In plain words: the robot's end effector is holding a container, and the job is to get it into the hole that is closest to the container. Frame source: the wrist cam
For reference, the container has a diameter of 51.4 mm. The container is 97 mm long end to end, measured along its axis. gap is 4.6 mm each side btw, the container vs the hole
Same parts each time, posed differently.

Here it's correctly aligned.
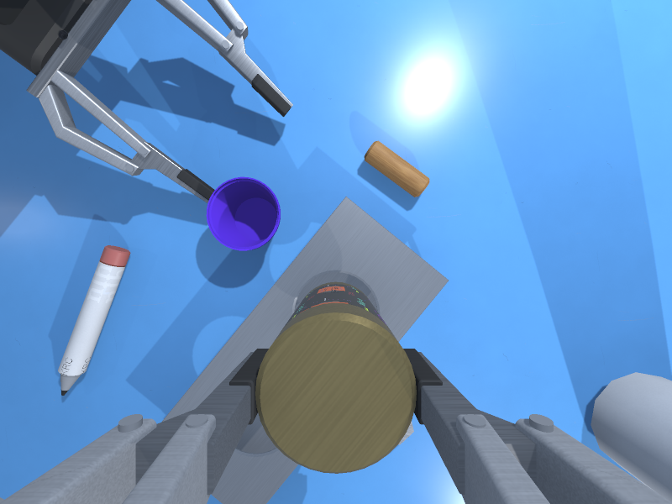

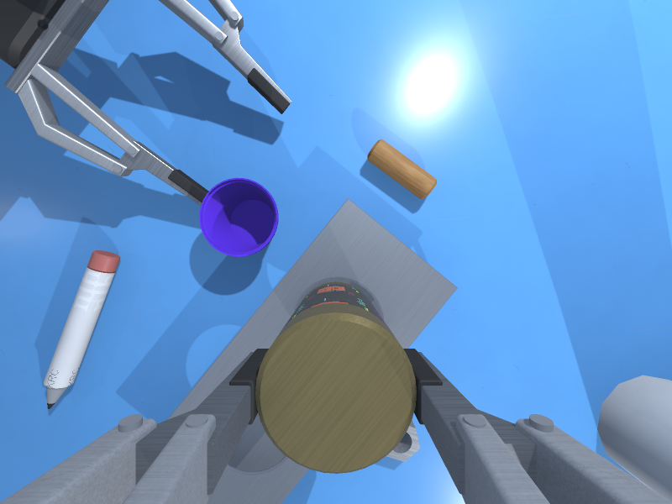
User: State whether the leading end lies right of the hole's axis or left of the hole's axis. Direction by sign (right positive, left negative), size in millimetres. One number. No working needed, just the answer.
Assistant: -0.9

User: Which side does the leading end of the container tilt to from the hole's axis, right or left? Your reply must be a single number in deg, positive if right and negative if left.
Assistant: 0

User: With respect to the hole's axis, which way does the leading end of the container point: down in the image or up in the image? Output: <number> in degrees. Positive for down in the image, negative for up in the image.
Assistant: 0

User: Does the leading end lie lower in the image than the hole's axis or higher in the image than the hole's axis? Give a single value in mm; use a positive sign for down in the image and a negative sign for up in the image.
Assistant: -3.8

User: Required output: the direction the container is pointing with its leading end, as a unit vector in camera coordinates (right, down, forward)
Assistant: [0.00, 0.00, 1.00]

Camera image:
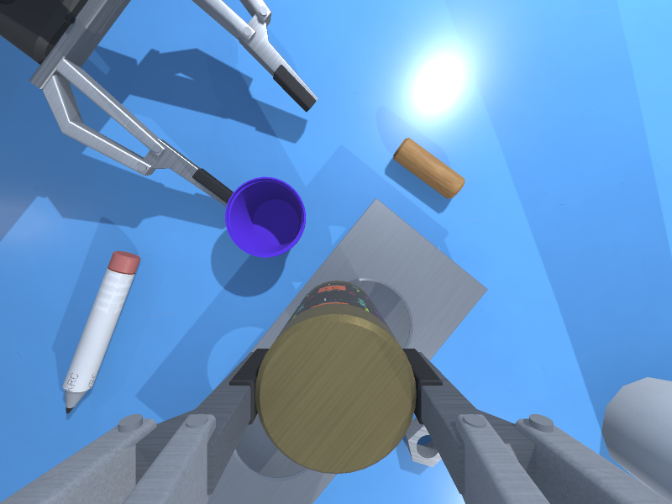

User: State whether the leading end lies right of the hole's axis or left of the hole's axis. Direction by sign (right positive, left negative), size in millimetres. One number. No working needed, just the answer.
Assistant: -18.8

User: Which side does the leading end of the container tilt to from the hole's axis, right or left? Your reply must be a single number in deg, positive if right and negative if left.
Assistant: 0

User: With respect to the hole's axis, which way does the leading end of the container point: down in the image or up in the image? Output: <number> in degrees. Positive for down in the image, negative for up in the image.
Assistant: -1

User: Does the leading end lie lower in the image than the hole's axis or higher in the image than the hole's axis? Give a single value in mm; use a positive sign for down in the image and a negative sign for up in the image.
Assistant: -5.3

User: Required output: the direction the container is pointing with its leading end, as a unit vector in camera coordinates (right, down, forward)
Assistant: [0.01, -0.01, 1.00]

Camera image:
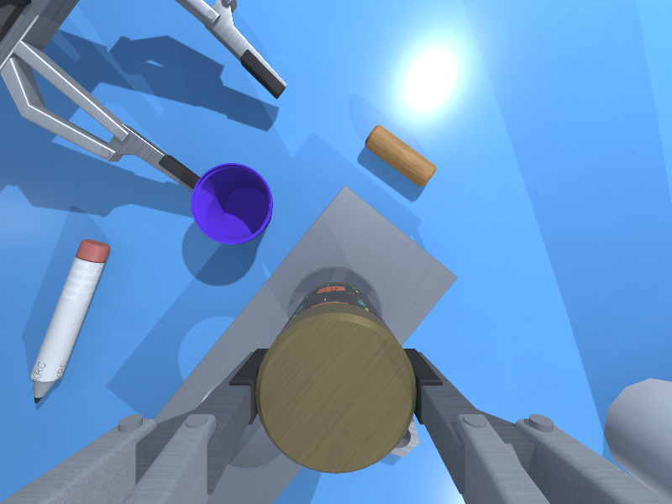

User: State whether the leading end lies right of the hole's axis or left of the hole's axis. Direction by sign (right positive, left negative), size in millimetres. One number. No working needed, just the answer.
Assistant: 1.4

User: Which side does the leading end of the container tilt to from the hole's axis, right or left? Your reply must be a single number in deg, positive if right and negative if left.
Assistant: 0

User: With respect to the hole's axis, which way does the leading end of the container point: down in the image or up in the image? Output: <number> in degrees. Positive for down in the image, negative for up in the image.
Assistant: 0

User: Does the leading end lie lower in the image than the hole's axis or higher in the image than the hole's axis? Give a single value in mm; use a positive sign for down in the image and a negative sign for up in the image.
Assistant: 3.9

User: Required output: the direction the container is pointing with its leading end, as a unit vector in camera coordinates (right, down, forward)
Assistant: [0.00, 0.00, 1.00]
